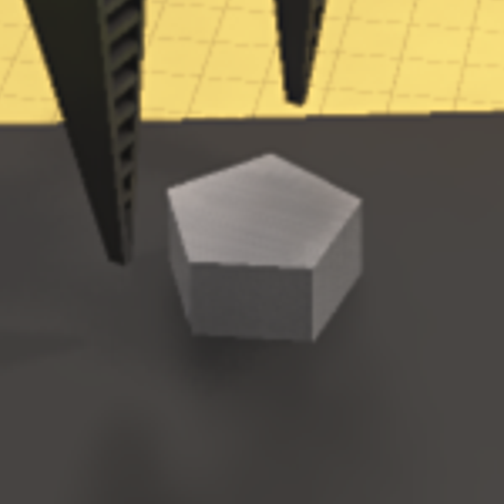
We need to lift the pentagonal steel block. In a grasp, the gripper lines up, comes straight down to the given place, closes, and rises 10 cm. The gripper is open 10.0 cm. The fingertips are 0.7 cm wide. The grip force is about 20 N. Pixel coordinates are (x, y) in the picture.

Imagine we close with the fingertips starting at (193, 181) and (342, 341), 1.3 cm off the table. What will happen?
It's held firmly, and lifts cleanly.
